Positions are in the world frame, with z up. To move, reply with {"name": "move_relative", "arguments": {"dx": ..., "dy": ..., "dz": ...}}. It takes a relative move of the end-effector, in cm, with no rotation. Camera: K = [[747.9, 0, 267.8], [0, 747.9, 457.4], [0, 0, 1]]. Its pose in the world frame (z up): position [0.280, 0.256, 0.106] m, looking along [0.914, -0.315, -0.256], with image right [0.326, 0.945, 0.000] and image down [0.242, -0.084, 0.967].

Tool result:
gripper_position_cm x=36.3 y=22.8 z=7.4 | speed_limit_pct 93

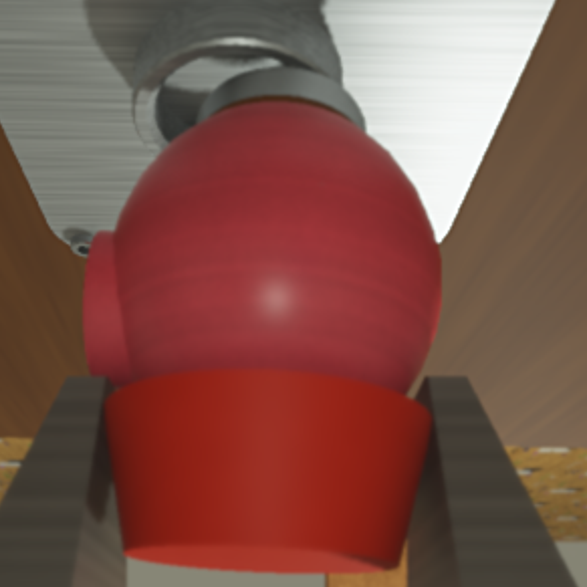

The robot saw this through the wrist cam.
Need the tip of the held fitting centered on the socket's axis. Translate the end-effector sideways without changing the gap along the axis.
{"name": "move_relative", "arguments": {"dx": -0.1, "dy": -0.6, "dz": 0.0}}
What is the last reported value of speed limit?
93%
